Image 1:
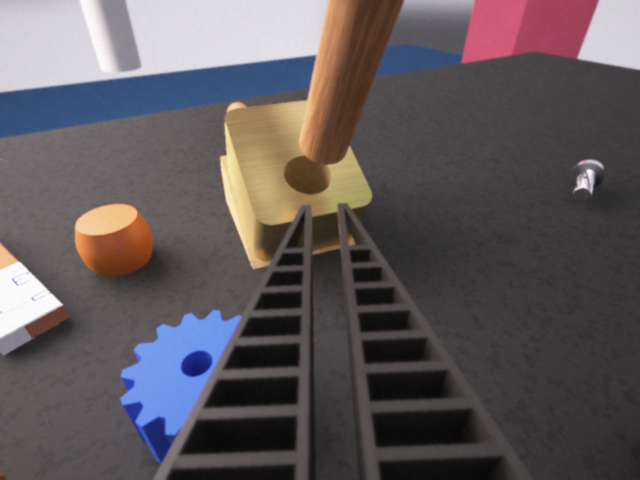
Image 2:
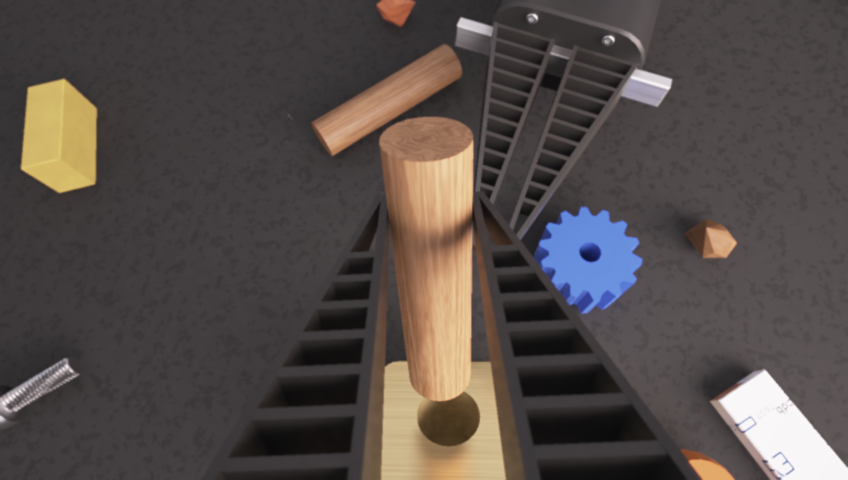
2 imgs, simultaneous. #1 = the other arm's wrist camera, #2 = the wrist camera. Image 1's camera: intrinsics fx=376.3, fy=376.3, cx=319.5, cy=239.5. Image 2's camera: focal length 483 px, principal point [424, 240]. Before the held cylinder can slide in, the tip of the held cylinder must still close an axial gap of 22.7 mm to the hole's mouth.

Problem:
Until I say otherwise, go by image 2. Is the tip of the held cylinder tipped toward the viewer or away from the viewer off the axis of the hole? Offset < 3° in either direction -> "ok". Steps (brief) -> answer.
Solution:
If it were straight, the held cylinder would be seen about 33° from end-on
It's seen about 35° from end-on
Its back end leans 35 - 33 = 2° away from the viewer, so its tip points toward the viewer
Answer: ok
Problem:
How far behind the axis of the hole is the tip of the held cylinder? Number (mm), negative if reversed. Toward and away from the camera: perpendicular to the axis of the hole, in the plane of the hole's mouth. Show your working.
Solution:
Image 2: tip at [439, 373], hole at [448, 415]
Image 1: tip at [323, 145], hole at [307, 174]
Let g be the gap along the axis, d the offset away from image 2's camera, and s the offset to the right in image 2
s ≈ -2.6 mm
In image 2 it looks 13.4 mm out along the axis: 0.48 g + 0.88 d + 0.01 s = 13.4
In image 1 it looks 13.5 mm out along the axis: 0.63 g - 0.66 d - 0.4 s = 13.5
Solving: g = 22.8 mm, d = 2.8 mm
Answer: 2.8
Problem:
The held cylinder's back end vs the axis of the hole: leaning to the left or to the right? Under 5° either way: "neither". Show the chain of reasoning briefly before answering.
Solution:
Tip at [439, 373]
50 mm back along its center line: [433, 265]
If it were straight, that would be at [435, 267]
The difference has a component of 1.6 px to the left
At about 3.69 px/mm, that's 1.6 / 3.69 = 0.4 mm
Its back end leans asin(0.4 / 50) = 0° that way
Answer: neither
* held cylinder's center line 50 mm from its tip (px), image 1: [355, 36]
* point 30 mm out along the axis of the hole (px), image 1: [318, 128]
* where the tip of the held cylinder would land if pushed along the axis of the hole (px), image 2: [441, 408]
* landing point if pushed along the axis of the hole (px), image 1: [315, 178]
